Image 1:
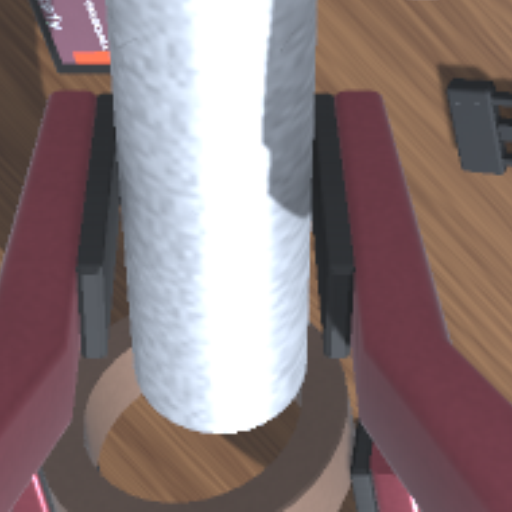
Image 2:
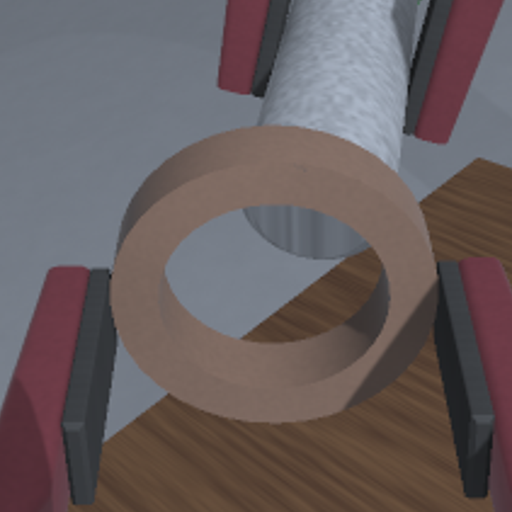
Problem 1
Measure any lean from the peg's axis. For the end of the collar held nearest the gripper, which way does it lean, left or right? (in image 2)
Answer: right

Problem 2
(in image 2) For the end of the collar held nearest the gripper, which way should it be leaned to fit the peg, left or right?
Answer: left

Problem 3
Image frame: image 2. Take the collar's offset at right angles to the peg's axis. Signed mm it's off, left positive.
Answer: 3.2 mm

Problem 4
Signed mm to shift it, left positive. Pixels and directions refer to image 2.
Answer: -3.2 mm

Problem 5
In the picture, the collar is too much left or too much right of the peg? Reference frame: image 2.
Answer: Too much left

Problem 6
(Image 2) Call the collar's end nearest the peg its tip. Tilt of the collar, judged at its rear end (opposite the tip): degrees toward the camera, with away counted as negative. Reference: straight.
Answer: 6.1°

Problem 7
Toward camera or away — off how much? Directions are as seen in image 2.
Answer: 1.1 mm away from the camera.
